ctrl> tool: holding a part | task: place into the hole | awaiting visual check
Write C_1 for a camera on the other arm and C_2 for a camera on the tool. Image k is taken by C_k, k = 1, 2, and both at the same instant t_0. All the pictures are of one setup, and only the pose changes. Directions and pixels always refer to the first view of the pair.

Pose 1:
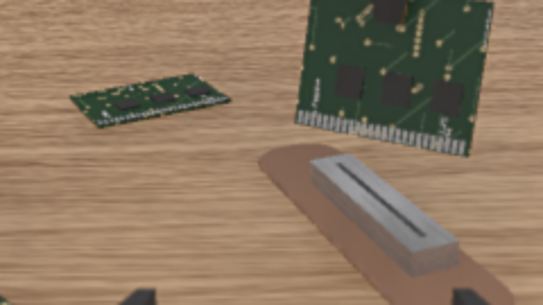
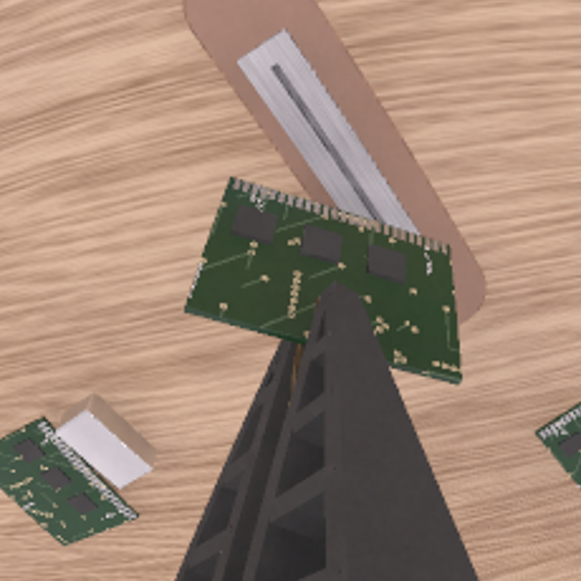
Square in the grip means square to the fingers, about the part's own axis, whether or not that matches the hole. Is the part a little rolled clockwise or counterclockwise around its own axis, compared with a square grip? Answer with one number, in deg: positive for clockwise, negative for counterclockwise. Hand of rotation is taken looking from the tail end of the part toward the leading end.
-19
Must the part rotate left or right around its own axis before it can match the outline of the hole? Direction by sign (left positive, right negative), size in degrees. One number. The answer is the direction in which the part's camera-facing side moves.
38
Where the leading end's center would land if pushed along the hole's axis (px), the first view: (378, 182)

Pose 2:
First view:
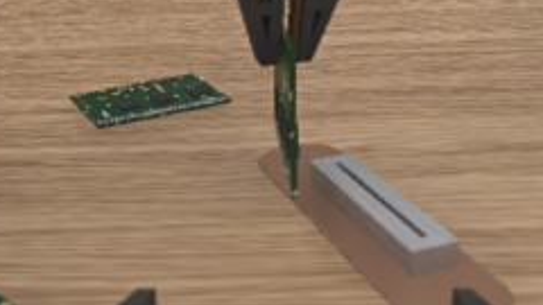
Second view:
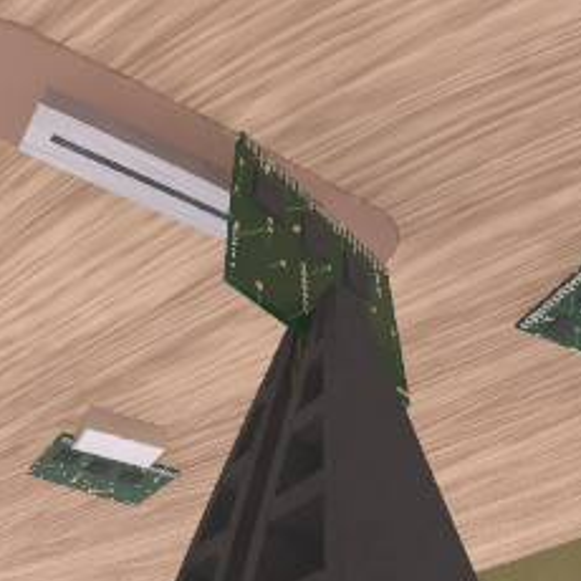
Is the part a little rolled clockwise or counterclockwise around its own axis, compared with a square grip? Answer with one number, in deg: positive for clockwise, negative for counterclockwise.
16
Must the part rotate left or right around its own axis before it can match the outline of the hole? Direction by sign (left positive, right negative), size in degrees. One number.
-15
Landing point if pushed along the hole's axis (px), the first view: (285, 165)

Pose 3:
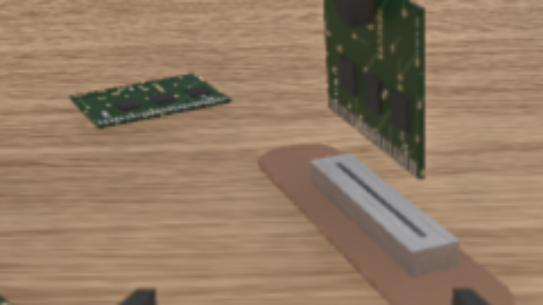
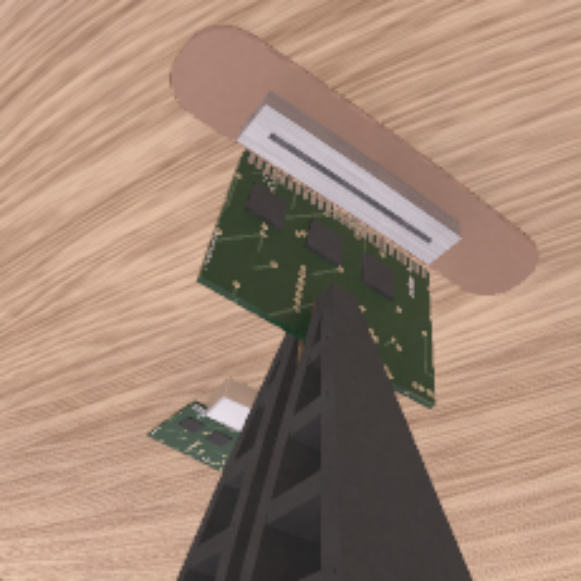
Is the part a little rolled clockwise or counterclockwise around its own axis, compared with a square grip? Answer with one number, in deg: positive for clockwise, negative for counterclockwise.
0
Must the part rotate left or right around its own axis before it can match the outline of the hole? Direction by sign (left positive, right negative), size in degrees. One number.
0
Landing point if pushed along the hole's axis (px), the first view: (372, 209)

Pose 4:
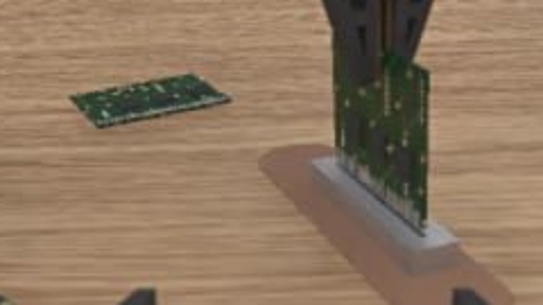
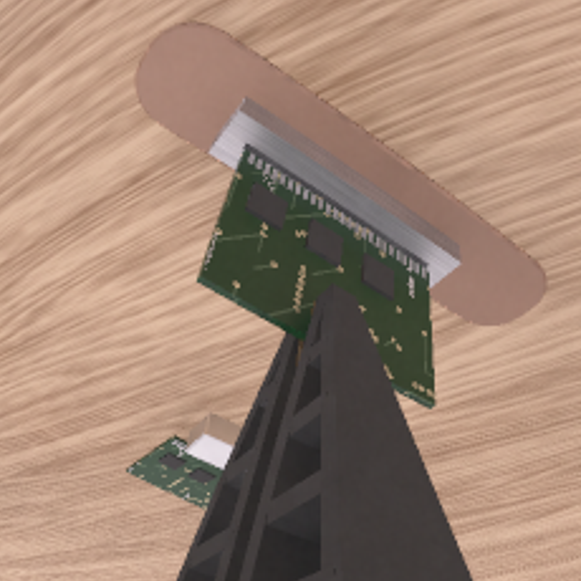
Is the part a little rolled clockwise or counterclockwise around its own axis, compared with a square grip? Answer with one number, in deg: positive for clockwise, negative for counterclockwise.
0
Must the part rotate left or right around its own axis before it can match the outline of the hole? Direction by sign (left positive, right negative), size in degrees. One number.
0
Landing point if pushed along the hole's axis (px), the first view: (377, 196)

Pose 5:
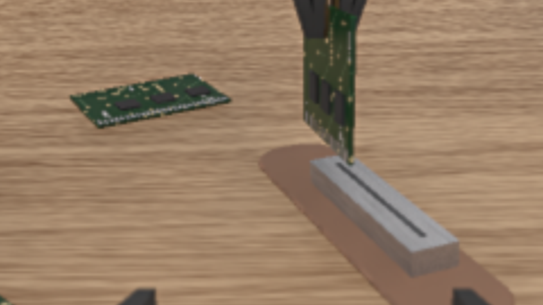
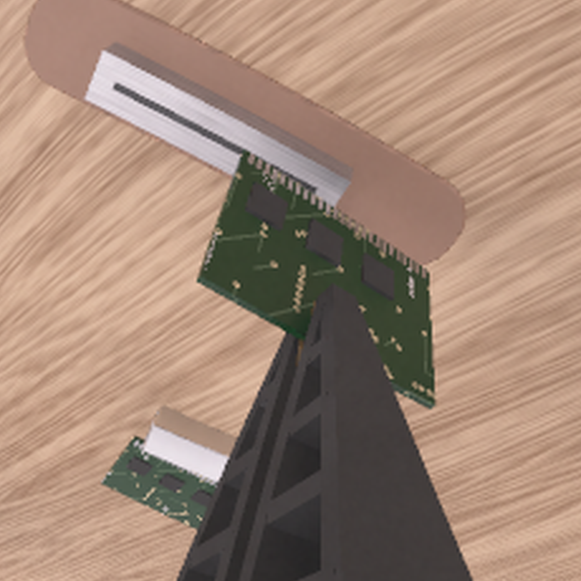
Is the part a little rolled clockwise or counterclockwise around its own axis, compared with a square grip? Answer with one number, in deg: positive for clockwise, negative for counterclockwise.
0
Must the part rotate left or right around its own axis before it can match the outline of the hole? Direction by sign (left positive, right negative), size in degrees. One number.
-8
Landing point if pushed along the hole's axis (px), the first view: (326, 155)

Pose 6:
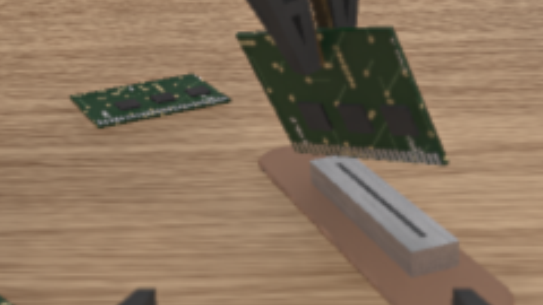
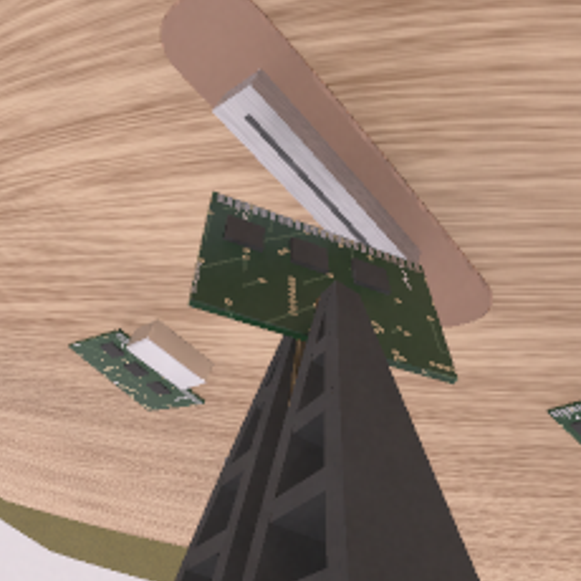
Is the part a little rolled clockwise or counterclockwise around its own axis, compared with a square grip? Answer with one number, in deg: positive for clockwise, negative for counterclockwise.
-13
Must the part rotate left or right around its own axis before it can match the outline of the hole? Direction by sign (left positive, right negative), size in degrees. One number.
27
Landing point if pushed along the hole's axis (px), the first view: (367, 193)
